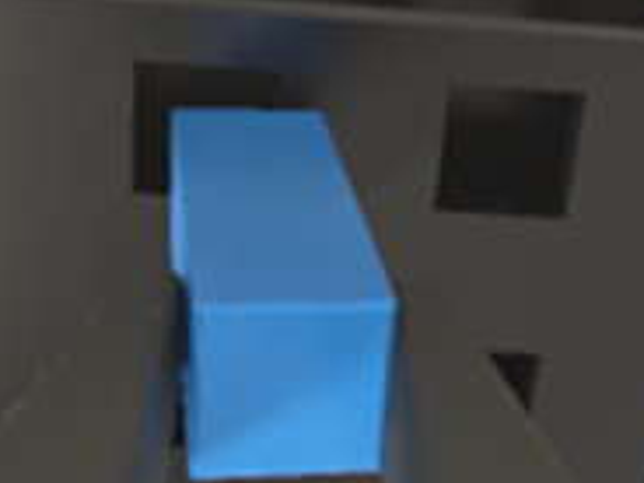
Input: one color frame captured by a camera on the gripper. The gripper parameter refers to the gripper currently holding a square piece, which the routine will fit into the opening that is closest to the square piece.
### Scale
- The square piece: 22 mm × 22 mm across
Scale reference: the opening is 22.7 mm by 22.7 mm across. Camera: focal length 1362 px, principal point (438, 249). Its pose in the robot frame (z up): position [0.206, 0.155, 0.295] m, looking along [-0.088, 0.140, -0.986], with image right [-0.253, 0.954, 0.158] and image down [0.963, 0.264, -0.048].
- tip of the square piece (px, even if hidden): (245, 177)
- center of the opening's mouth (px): (205, 133)
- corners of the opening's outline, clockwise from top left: (133, 59), (281, 70), (272, 202), (130, 194)
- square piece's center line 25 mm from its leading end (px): (259, 243)
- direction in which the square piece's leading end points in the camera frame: [-0.21, -0.41, 0.89]
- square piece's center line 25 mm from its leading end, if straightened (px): (243, 251)
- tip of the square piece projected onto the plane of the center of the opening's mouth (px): (245, 154)
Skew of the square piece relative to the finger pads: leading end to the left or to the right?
left
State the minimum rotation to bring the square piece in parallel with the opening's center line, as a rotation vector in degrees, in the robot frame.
[4, 4, -3]
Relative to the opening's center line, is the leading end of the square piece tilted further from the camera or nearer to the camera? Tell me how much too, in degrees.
3 degrees further
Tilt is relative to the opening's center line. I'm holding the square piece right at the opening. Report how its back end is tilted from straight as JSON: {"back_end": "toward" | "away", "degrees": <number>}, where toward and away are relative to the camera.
{"back_end": "toward", "degrees": 3}
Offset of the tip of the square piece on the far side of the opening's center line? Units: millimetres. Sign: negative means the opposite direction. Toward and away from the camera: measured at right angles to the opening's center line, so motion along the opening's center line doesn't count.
3.2
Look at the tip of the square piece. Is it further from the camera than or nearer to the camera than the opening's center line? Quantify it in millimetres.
3.2 mm further
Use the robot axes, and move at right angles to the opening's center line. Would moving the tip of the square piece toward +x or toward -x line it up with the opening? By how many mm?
1.3 mm -x
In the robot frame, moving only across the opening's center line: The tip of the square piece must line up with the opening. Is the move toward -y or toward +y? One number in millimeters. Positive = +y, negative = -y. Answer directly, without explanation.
-7.0
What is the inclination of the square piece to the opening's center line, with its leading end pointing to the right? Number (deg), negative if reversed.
-5
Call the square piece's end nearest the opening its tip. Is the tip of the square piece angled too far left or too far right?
Too far left
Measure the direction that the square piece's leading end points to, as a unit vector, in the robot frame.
[-0.42, -0.18, -0.89]
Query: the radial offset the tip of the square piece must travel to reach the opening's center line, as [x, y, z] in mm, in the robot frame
[-1.3, -7.0, 1.6]
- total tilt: 6 degrees
